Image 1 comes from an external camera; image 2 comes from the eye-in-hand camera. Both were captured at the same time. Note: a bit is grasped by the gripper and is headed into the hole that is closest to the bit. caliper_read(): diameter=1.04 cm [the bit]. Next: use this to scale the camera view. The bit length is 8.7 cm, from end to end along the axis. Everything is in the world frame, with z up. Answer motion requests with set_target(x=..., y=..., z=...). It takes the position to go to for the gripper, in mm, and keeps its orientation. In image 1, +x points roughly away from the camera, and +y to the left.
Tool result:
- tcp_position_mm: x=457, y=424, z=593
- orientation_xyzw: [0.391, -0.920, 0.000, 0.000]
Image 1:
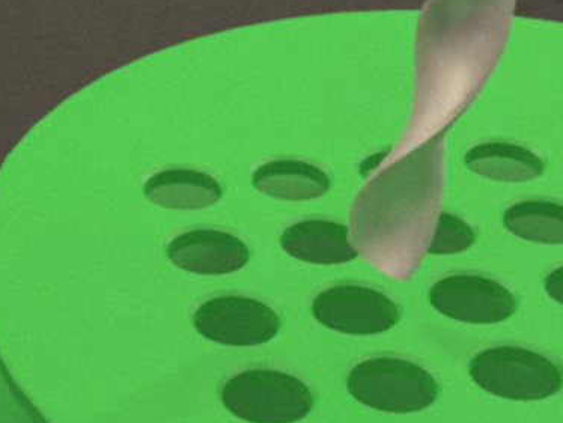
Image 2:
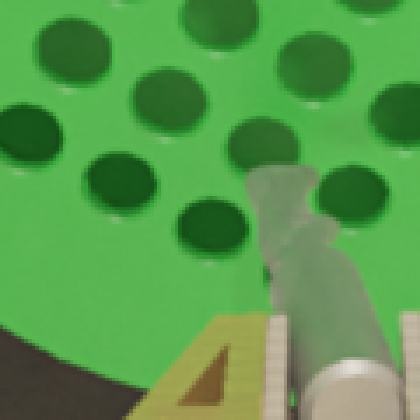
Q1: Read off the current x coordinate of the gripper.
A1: 457 mm
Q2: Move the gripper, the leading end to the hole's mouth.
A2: set_target(x=459, y=426, z=584)
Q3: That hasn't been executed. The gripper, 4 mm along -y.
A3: set_target(x=457, y=420, z=593)
